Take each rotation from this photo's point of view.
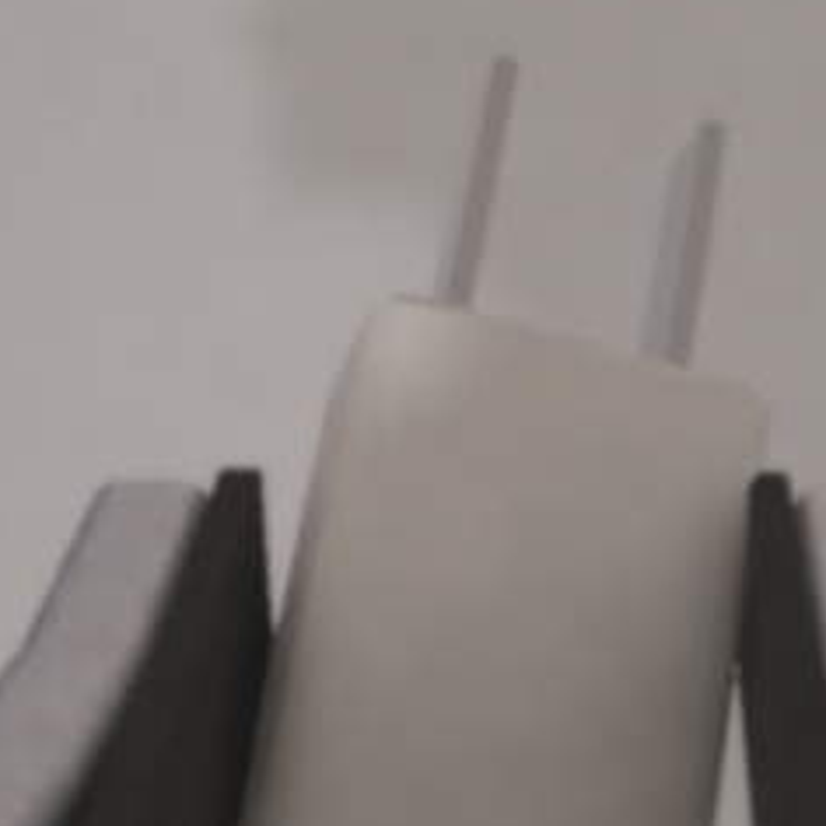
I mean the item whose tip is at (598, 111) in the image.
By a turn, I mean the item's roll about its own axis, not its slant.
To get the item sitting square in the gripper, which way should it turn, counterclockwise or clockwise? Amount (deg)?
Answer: Counterclockwise, 17 deg
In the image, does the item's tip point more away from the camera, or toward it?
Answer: Away
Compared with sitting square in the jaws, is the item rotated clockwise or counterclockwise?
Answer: Clockwise
